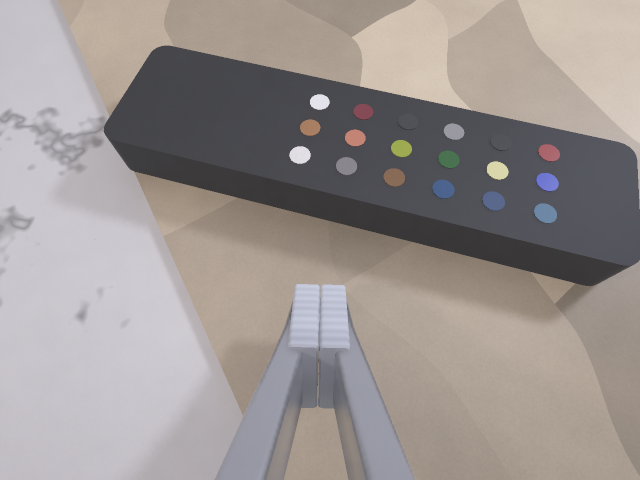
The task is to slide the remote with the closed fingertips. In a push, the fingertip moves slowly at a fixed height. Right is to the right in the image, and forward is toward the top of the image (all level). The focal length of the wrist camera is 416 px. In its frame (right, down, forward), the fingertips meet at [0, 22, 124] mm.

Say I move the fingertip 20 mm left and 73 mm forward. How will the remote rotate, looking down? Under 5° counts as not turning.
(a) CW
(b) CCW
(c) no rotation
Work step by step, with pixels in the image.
The push goes from [319, 313] to [266, 122].
In the image, it goes mostly up.
The center of mass is at [363, 157].
The push's line passes left of the center of mass.
Pushing up, left of the center of mass, turns it clockwise.
Answer: a

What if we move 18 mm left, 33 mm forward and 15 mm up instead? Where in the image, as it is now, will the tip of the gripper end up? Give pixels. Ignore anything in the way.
[261, 192]
